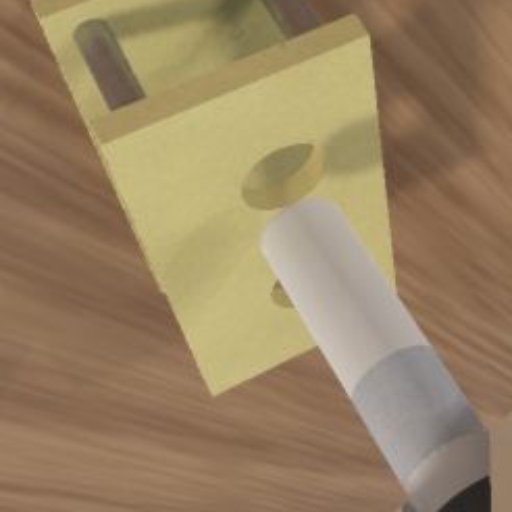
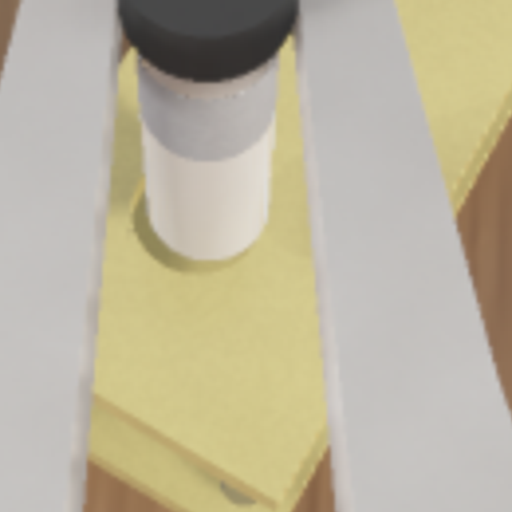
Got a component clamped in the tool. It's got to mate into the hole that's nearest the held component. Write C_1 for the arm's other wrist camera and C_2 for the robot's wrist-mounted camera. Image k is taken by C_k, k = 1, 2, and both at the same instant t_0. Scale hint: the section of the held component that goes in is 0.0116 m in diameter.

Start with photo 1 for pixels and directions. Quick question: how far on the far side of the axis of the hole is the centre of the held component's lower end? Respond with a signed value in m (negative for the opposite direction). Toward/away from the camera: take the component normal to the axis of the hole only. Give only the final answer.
-0.003

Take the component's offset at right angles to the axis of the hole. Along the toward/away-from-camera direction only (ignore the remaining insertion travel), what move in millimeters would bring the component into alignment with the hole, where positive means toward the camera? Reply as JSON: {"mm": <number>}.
{"mm": -3}

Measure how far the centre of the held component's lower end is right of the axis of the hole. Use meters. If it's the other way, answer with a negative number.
-0.002

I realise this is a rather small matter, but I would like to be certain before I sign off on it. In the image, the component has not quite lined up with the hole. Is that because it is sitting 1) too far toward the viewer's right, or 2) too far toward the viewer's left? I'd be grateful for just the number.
2
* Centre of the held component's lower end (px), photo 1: (298, 226)
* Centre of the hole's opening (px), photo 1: (285, 177)
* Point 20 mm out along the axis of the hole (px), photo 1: (348, 285)
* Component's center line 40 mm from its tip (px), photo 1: (451, 468)
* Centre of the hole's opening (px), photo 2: (196, 211)
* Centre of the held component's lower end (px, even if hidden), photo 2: (207, 205)
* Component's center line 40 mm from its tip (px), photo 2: (207, 28)
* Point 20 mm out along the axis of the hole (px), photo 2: (202, 134)
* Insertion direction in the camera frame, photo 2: [0.00, 0.49, 0.87]
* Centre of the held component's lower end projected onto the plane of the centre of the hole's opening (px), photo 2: (204, 240)
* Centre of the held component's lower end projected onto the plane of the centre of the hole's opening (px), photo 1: (268, 174)

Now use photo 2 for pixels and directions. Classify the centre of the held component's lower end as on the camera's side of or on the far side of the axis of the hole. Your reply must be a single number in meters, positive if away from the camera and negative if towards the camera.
-0.003

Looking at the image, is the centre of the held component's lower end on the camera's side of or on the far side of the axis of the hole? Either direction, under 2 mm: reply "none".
Camera's side
